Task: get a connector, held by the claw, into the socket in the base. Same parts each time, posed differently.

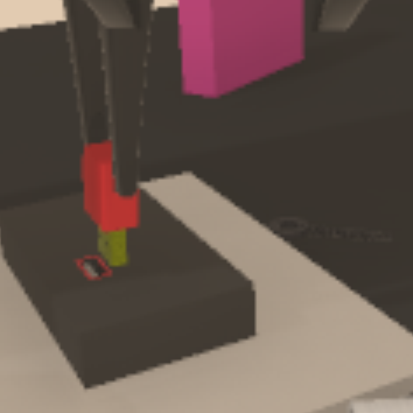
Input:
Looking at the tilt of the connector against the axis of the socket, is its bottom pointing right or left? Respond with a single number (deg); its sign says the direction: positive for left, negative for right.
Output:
4

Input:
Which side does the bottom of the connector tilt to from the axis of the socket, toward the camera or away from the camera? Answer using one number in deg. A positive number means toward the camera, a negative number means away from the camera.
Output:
-1
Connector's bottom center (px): (112, 257)
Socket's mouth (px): (93, 267)

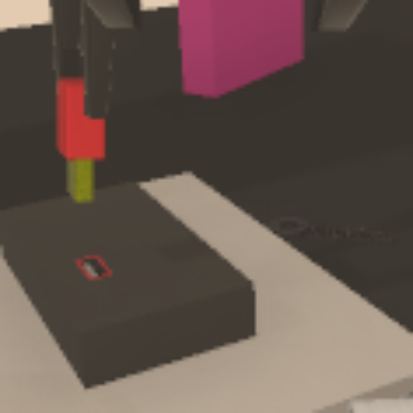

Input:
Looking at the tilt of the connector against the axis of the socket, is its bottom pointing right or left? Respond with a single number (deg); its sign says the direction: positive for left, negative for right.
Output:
7

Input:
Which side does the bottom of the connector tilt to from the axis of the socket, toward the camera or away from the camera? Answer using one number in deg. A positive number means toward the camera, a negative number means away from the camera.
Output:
8
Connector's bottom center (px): (80, 197)
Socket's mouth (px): (93, 267)

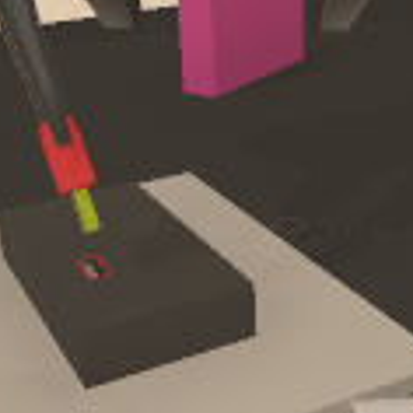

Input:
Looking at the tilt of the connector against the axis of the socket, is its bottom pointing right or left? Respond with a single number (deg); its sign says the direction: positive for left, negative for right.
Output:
-12

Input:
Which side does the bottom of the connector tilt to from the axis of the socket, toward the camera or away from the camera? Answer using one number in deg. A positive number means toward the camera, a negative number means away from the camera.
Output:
25
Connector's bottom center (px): (93, 231)
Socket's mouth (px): (93, 267)
